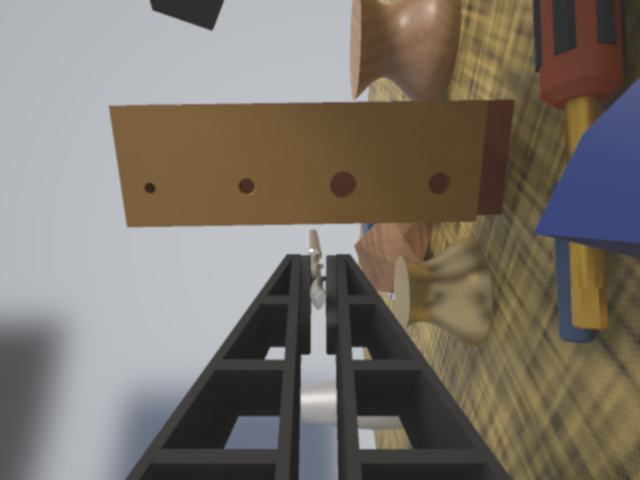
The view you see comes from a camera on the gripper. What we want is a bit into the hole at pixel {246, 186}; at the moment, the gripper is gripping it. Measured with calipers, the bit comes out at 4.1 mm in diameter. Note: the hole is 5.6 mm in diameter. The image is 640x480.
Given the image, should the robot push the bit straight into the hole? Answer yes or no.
No. Swing the bit's tail end 3° toward the bottom of the picture, pivoting on its leading end. Shift the bit 23.4 mm left and 16.8 mm toward the top of the picture. Then guide it straight in.
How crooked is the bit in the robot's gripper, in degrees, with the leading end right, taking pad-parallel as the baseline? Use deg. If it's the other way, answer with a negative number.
-2
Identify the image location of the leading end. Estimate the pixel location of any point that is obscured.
(312, 234)
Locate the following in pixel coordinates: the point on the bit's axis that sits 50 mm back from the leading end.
(317, 277)
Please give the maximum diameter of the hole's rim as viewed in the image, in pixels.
16 px
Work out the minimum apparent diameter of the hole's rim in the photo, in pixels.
15 px
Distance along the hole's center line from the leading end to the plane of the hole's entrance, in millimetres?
Unclear from nearly end-on: roughly 0 to 15 mm. A side view would settle it.
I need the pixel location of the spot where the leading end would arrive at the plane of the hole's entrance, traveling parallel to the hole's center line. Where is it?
(312, 232)
